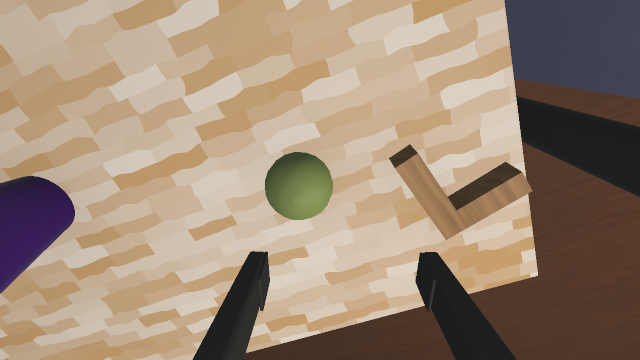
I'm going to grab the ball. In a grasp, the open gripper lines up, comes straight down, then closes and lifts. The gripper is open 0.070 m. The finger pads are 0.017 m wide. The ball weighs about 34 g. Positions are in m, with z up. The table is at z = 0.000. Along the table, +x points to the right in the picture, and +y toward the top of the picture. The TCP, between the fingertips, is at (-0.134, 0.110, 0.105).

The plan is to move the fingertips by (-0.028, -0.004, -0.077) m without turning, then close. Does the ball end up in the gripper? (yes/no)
yes

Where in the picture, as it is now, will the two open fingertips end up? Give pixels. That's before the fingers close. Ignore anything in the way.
(247, 199) and (346, 199)

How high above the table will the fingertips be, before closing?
0.028 m

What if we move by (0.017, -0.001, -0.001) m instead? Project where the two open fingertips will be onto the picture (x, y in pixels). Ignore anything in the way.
(305, 266) and (453, 267)

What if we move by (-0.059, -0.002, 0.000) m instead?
(146, 269) and (292, 269)
